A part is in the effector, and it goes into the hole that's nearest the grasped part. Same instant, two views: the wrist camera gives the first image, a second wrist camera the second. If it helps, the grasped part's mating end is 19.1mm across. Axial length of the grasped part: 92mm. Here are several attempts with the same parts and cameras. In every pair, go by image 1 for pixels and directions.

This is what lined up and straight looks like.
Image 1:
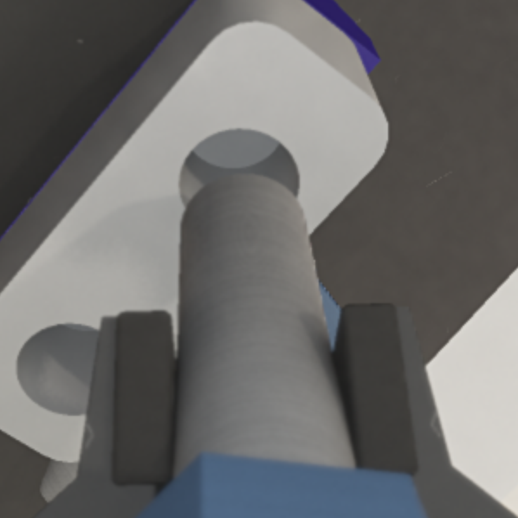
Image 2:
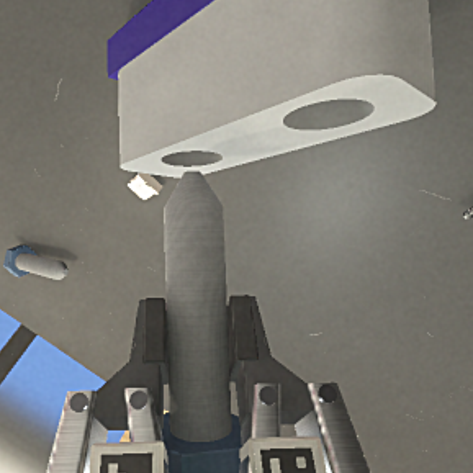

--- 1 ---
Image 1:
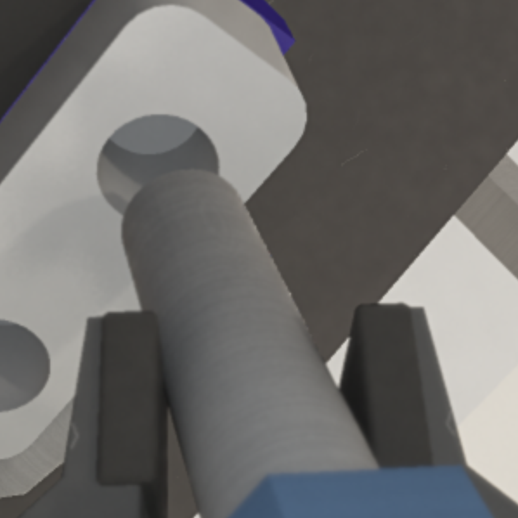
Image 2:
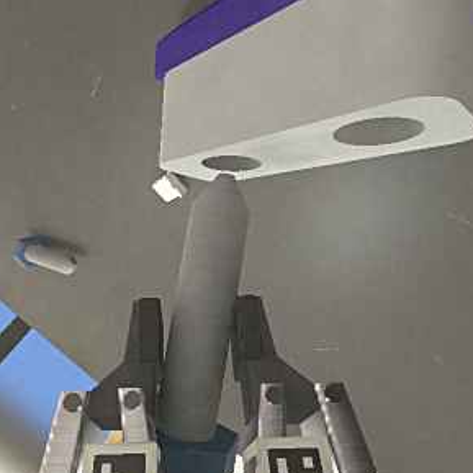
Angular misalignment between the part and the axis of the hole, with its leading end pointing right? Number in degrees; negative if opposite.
-7
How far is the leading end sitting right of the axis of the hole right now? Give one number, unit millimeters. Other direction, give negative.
+1
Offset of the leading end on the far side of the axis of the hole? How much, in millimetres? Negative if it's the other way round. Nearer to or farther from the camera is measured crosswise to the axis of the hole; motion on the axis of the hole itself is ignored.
+2
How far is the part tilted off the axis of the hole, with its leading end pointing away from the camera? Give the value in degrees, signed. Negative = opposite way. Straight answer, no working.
-2
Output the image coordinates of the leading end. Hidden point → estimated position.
(169, 189)
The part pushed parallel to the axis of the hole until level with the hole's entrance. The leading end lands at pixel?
(168, 177)
